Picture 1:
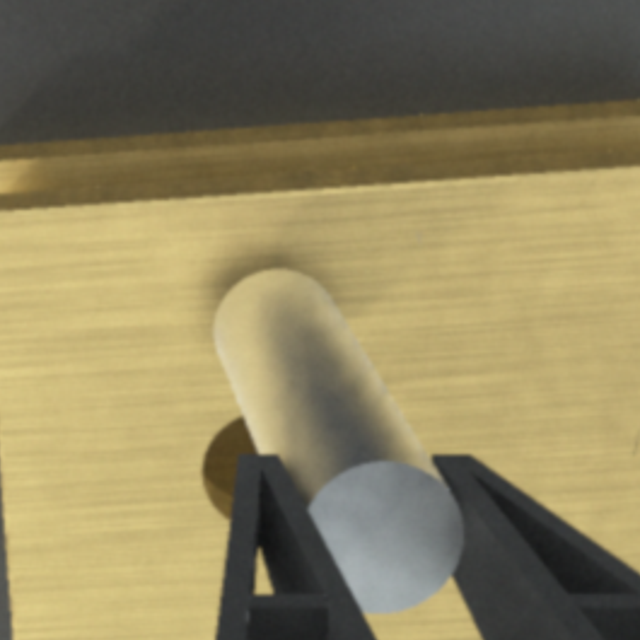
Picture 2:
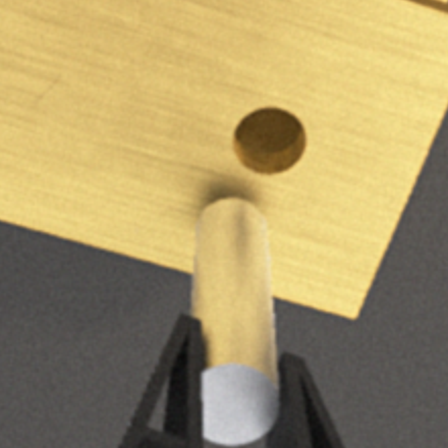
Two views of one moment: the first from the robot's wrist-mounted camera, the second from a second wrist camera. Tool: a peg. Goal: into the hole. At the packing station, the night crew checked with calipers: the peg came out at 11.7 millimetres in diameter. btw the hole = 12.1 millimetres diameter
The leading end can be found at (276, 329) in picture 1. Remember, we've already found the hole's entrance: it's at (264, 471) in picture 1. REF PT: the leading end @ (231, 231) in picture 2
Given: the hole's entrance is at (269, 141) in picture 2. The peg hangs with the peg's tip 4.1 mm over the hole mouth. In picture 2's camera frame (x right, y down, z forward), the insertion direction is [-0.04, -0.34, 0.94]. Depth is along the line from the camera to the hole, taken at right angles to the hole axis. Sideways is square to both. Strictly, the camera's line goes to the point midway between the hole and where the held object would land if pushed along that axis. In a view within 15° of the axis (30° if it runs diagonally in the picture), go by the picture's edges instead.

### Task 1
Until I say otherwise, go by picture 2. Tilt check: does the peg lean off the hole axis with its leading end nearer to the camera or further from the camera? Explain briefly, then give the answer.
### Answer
Leading end at (231, 231)
30 mm back along its center line: (231, 332)
If it were straight, that would be at (236, 339)
The difference has a component of 7.4 px nearer to the camera
At about 6.2 px/mm, that's 7.4 / 6.2 = 1.2 mm
Its back end leans asin(1.2 / 30) = 2° that way, so its leading end points further from the camera
Answer: Further
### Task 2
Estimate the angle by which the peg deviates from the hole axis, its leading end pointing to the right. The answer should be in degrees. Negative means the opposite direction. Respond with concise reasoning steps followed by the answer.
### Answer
Leading end at (231, 231)
30 mm back along its center line: (231, 332)
If it were straight, that would be at (236, 339)
The difference has a component of 3.6 px to the left
At about 7.26 px/mm, that's 3.6 / 7.26 = 0.5 mm
Its back end leans asin(0.5 / 30) = 1° that way, so its leading end points to the right
Answer: 1
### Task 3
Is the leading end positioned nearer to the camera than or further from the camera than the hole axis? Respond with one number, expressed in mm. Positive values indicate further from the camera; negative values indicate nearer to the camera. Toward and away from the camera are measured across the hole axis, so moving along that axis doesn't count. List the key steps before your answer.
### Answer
Picture 2: leading end at (231, 231), hole at (269, 141)
Picture 1: leading end at (276, 329), hole at (264, 471)
Let g be the gap along the axis, d the offset away from picture 2's camera, and s the offset to the right in picture 2
s ≈ -7.4 mm
In picture 2 it looks 13.7 mm out along the axis: 0.42 g + 0.91 d + 0.04 s = 13.7
In picture 1 it looks -12.0 mm out along the axis: 0.37 g - 0.92 d + 0.13 s = -12.0
Solving: g = 3.9 mm, d = 13.6 mm
Answer: 13.6
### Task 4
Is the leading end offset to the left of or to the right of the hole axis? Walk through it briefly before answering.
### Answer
Leading end at (231, 231), hole at (269, 141)
Gap along the axis ≈ 4.1 mm
Pushed straight in, it lands at (230, 219)
Its miss has a component of 45.1 px to the left
Scale that way ≈ 6.1 px/mm
Offset = 45.1 / 6.1 = 7.4 mm
Answer: Left
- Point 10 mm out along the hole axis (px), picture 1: (278, 510)
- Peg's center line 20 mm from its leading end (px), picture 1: (315, 406)
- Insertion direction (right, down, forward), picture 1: [0.03, -0.18, 0.98]
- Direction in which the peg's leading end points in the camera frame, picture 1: [0.00, -0.20, 0.98]
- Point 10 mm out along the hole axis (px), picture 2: (273, 168)
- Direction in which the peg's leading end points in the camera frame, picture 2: [-0.02, -0.30, 0.95]
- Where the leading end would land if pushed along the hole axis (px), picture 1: (270, 316)
